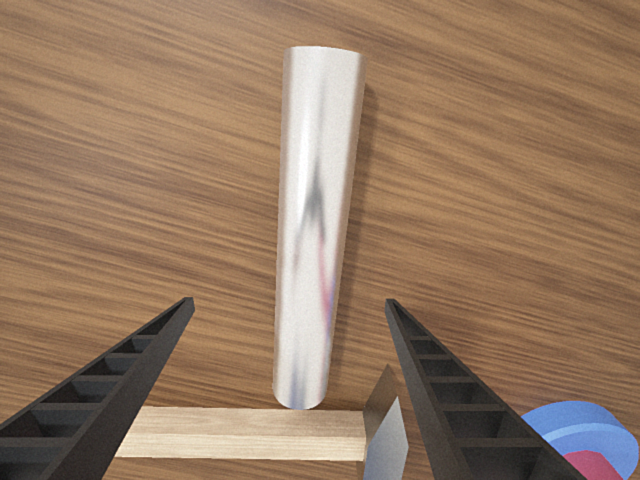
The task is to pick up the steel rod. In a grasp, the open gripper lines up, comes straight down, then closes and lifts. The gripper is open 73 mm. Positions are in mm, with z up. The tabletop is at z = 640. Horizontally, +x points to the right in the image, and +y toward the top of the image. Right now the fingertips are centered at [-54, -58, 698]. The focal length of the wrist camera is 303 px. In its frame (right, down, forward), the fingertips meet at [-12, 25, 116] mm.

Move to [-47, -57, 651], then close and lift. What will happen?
It's held firmly, and lifts cleanly.

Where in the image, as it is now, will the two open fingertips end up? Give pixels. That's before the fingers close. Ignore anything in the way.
[240, 251] and [379, 252]

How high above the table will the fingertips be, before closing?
11 mm
